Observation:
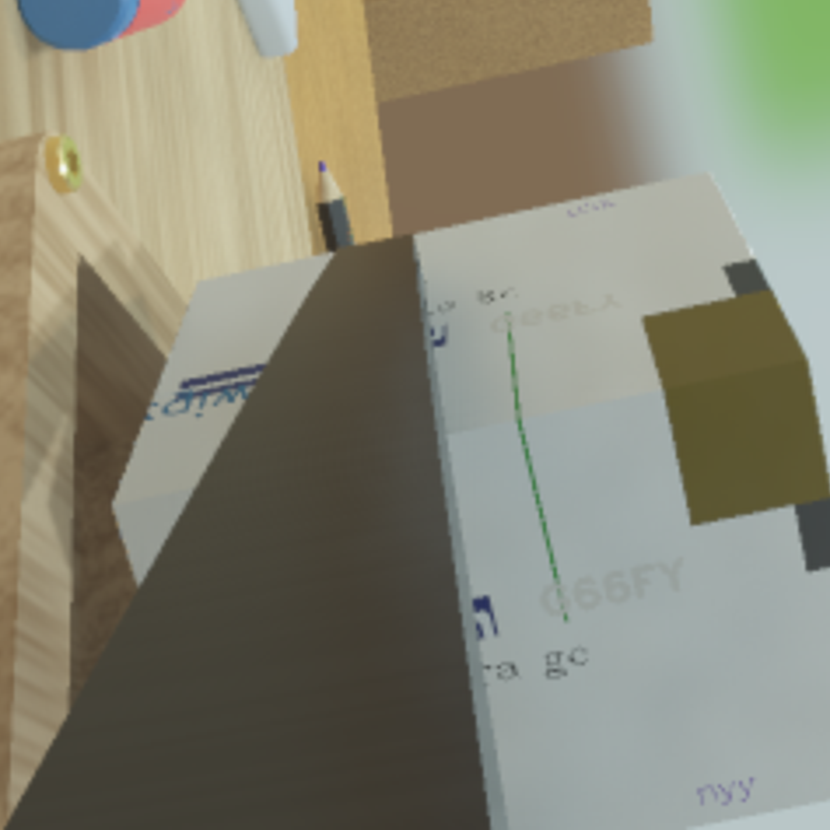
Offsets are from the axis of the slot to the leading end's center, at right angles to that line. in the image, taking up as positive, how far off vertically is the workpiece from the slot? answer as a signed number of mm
-3 mm
